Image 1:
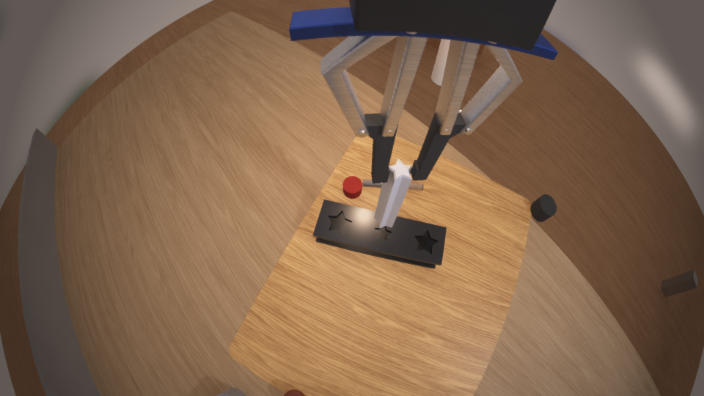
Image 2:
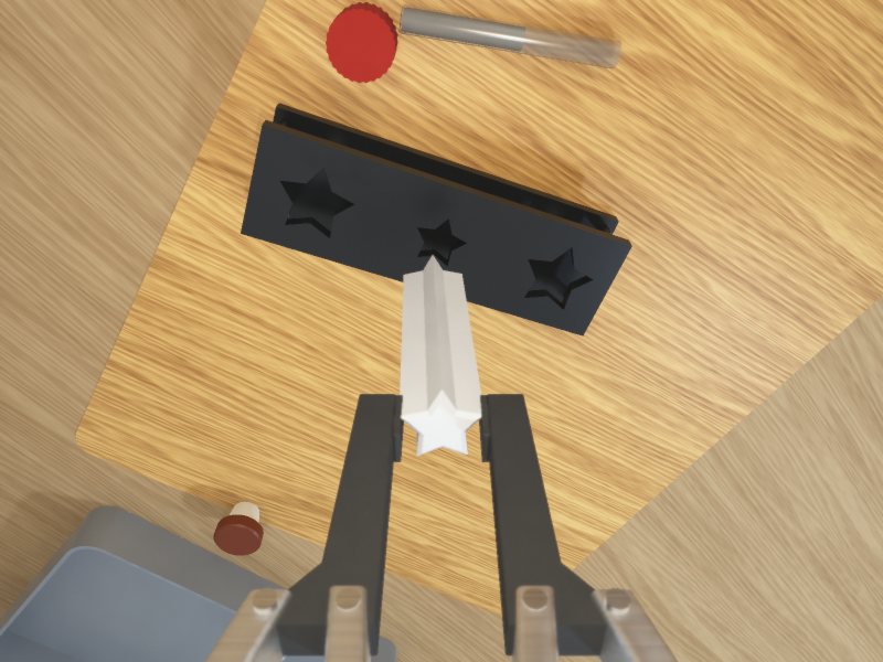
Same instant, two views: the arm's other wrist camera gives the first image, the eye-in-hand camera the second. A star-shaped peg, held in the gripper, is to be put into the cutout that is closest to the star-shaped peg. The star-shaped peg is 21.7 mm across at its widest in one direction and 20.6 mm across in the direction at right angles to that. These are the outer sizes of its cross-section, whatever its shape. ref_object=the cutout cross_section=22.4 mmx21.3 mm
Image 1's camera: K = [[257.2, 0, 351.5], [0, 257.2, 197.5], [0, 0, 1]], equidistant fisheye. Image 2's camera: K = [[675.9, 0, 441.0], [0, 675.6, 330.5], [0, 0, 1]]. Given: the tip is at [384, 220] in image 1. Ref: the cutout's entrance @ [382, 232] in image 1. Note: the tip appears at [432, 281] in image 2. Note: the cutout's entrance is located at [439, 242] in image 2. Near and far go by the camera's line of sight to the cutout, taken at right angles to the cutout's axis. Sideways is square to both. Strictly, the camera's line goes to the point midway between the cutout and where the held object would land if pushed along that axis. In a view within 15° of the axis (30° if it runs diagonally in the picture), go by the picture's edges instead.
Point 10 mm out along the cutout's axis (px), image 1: [383, 230]
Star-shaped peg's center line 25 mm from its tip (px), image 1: [387, 209]
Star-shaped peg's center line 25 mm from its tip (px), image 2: [434, 311]
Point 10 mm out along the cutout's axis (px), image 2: [439, 253]
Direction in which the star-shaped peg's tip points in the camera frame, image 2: [-0.04, -0.47, 0.88]
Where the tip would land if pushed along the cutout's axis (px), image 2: [433, 238]
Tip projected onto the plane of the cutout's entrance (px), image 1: [380, 231]

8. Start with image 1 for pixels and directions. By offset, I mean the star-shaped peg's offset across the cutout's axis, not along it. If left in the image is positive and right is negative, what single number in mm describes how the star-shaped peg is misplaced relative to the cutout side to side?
+3.0 mm

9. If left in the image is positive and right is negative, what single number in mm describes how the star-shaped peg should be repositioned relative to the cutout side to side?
-3.0 mm

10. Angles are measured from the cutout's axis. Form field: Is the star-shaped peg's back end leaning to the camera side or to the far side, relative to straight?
The back end leans 5° to the far side.

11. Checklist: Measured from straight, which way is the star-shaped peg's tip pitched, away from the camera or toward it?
The tip is pitched 5° toward the camera.

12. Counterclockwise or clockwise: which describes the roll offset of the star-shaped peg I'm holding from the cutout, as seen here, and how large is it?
Counterclockwise, 19°.

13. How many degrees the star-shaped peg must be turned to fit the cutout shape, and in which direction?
19° clockwise

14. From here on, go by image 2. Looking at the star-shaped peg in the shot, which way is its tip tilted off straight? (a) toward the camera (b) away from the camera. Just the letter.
b
